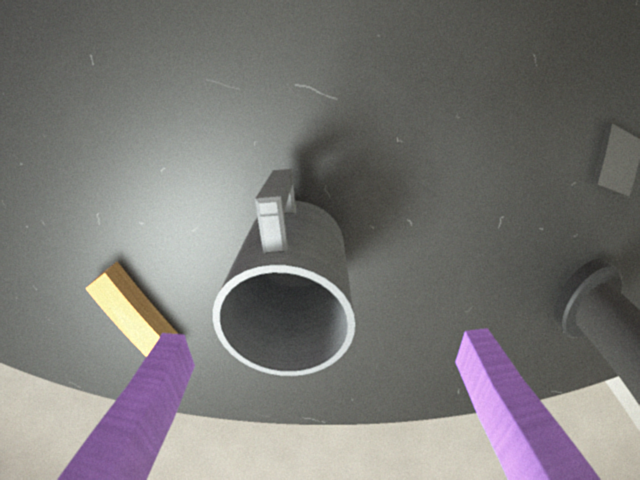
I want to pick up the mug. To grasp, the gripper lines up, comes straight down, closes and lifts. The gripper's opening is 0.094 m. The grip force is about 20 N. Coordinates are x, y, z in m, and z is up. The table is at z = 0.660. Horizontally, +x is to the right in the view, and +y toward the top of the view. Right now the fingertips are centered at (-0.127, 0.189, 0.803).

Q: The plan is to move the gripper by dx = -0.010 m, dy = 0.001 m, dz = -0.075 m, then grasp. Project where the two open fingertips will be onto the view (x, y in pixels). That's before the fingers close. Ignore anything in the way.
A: (218, 252) and (394, 249)

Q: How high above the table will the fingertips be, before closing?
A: 0.068 m

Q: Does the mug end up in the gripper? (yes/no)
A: yes
